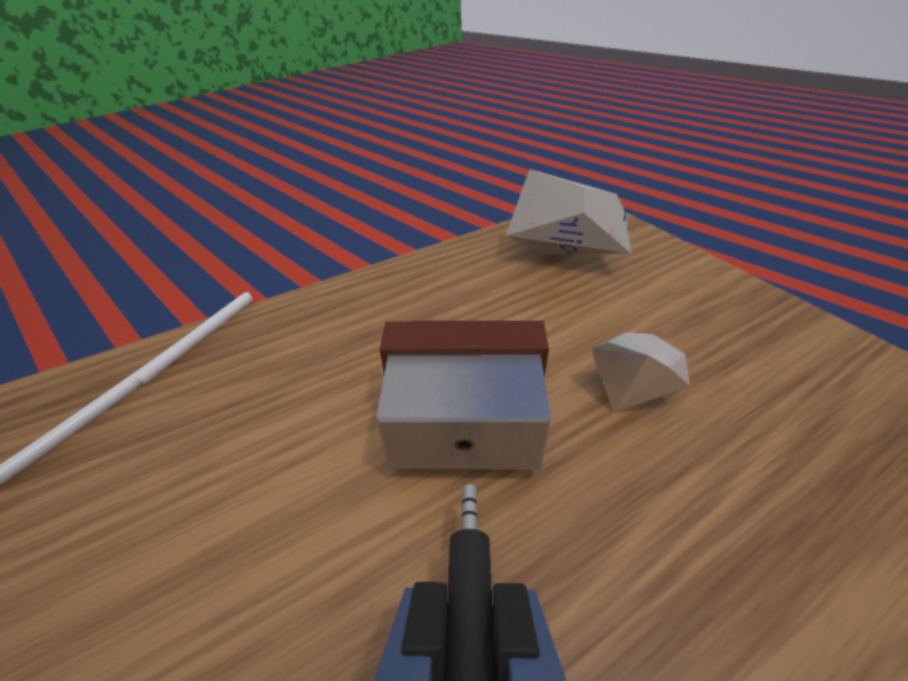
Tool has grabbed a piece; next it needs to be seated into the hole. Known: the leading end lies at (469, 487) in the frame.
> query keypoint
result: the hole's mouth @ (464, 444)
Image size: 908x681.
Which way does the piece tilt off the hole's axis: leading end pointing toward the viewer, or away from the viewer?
away
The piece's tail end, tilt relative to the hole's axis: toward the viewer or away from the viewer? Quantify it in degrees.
toward, 8 degrees
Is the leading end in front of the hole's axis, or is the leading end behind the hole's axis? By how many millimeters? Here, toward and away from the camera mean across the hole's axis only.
behind, 1.1 mm
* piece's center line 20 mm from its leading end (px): (469, 567)
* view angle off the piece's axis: 53 degrees
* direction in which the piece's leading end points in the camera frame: [0.03, -0.56, 0.83]
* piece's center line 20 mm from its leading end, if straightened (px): (469, 573)
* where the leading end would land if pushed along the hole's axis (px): (469, 447)
